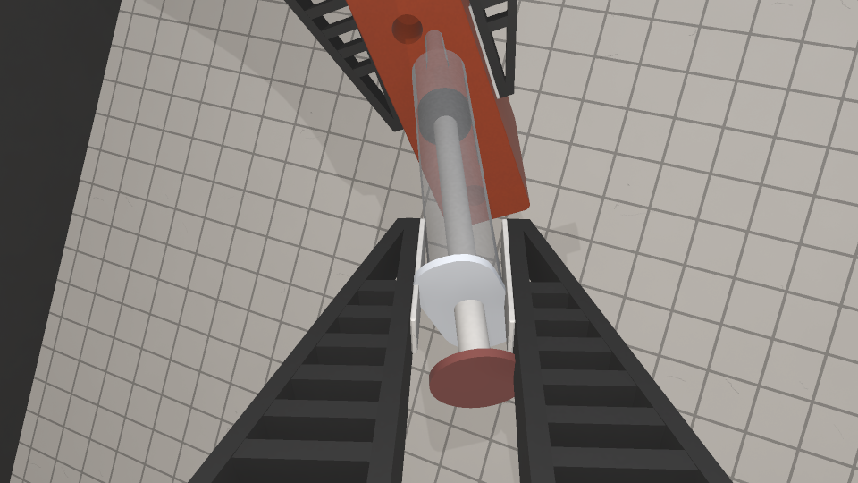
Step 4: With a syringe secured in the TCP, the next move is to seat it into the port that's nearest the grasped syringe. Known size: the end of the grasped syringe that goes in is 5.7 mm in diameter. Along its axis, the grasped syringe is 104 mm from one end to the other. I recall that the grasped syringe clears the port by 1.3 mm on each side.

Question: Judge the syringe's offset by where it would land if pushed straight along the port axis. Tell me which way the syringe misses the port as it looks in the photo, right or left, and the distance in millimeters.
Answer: Right, 7 millimeters

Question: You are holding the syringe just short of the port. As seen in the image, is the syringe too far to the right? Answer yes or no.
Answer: Yes

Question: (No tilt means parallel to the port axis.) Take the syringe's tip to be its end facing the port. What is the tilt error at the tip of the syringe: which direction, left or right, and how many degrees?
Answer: Left, 5°

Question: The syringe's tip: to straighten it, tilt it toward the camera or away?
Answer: Away, by 7°.
